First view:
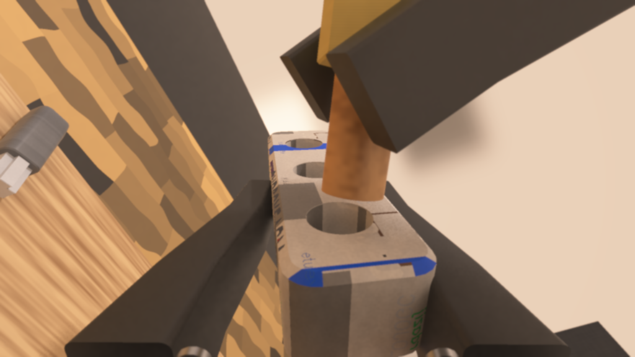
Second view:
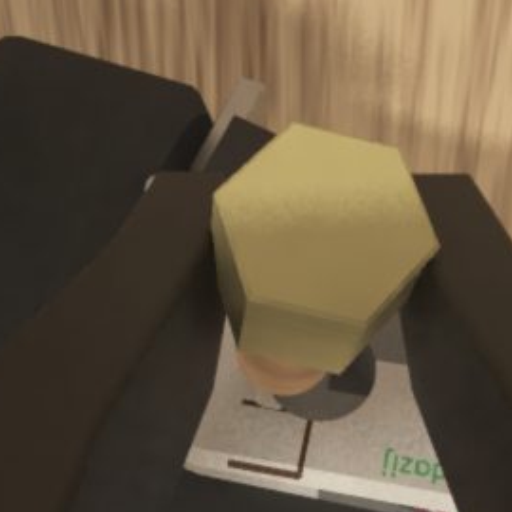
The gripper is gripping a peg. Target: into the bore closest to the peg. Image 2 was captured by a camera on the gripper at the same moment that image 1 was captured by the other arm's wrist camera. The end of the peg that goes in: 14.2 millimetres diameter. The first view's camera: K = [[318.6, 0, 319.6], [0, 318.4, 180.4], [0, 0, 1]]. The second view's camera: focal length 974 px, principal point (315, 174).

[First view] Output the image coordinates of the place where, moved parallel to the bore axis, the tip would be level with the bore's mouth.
(350, 225)
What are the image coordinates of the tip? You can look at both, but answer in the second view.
(284, 346)
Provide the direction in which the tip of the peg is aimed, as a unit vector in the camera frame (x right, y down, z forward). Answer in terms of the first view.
[-0.11, 0.98, 0.18]
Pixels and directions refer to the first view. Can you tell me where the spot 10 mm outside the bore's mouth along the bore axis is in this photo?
(340, 179)
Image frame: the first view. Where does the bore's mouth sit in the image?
(339, 216)
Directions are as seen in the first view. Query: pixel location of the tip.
(352, 193)
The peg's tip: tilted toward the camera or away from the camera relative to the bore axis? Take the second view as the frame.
away
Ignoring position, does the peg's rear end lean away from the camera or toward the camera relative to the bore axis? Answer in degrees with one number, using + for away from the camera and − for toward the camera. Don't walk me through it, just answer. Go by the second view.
-11
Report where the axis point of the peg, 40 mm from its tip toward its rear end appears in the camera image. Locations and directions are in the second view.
(320, 240)
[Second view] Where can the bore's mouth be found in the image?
(320, 368)
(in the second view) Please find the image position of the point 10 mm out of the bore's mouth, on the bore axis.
(319, 338)
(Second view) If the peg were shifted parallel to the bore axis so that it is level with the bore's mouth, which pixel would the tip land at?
(287, 371)
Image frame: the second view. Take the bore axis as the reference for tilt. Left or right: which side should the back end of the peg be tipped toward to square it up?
Left
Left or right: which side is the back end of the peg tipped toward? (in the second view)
Right
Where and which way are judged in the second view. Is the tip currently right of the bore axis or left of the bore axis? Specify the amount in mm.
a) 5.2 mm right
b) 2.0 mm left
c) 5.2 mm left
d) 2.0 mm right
c
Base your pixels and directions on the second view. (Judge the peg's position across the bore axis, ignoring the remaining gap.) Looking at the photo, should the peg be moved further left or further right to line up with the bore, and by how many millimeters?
Further right, 5.2 mm
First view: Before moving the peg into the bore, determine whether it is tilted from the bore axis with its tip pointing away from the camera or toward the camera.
toward
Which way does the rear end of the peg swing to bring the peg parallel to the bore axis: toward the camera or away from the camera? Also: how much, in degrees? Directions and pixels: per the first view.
toward, 12°
